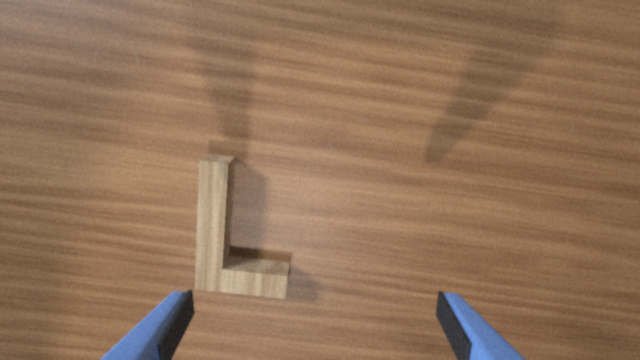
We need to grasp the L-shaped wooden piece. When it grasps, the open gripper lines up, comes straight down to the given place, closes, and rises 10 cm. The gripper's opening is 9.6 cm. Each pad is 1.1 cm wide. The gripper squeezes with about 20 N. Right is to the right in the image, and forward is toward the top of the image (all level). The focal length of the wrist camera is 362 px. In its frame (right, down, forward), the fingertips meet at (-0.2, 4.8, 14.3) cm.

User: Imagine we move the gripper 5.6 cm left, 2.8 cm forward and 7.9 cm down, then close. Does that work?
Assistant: Yes

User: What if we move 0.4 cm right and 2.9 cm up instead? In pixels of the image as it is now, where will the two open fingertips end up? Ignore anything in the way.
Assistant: (178, 356) and (478, 358)

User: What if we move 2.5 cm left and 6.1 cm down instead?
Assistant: (185, 234) and (358, 236)

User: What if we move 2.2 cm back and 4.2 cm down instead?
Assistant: (225, 287) and (408, 288)

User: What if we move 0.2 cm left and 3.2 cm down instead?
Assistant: (212, 260) and (411, 261)
